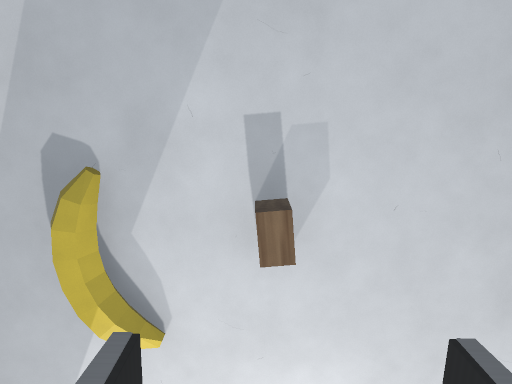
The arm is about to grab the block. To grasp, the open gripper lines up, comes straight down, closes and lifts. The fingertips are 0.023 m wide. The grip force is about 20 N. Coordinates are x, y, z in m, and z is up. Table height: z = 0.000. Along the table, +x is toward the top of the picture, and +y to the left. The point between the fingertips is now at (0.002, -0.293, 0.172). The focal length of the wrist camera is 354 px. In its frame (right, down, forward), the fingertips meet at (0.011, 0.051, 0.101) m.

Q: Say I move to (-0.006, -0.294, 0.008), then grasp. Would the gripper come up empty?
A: No.

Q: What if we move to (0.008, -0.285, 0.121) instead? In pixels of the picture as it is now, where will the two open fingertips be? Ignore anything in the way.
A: (159, 272) and (362, 276)

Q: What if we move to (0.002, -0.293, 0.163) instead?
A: (151, 348) and (427, 353)

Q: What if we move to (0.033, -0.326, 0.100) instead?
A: (257, 203) and (440, 207)
